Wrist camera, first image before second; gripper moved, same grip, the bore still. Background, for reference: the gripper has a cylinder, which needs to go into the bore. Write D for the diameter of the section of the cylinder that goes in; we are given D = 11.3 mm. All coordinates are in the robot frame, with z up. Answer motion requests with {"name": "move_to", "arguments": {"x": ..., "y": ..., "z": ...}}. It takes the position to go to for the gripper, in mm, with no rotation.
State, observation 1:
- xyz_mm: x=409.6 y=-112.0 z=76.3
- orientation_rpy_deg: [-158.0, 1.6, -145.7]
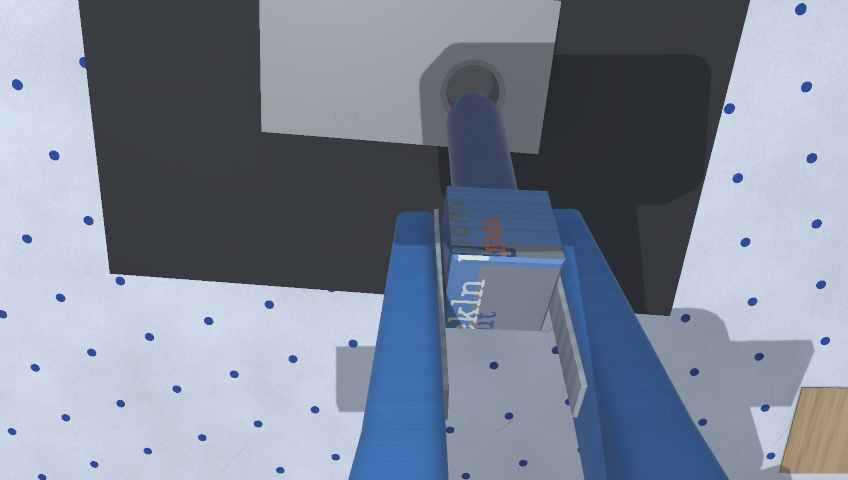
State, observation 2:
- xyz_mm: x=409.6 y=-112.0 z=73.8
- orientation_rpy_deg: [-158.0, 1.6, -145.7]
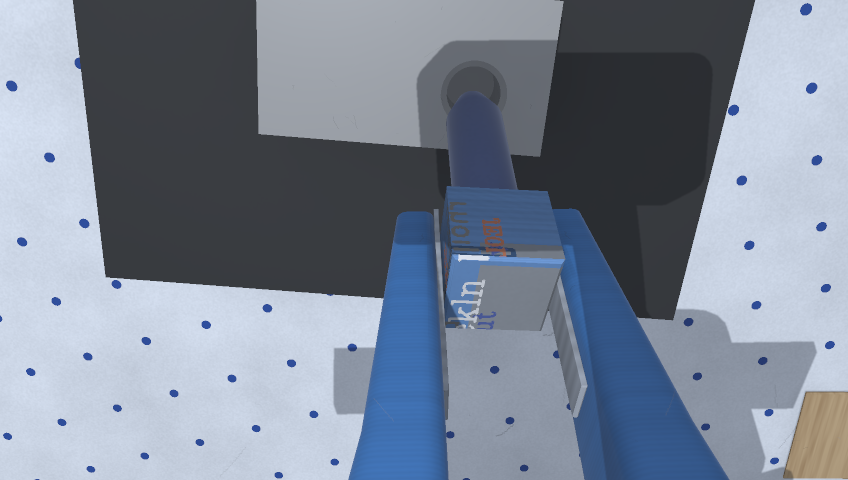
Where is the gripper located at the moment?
x=409.6 y=-112.0 z=73.8

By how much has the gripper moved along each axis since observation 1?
x=0.0 y=0.0 z=-2.5
